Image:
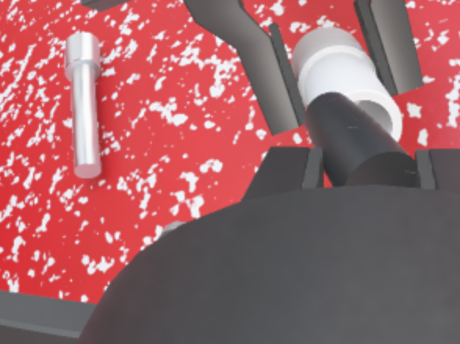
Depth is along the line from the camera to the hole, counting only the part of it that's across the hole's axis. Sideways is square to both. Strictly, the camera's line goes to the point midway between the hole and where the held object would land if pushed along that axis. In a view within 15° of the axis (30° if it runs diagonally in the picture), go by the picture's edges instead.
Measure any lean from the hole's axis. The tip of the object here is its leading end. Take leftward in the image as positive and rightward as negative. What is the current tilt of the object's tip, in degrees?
8°
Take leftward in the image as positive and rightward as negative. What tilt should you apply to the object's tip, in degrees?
-8°
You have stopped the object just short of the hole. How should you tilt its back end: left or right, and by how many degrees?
Left, 8°
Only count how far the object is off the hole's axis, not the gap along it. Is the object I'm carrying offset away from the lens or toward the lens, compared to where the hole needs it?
It's offset toward the lens.
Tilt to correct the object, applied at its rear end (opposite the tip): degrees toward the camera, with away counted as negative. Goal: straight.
10°
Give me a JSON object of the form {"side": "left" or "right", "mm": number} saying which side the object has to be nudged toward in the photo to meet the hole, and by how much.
{"side": "right", "mm": 5.1}
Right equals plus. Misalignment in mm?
-5.1 mm
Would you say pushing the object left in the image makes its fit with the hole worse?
Yes
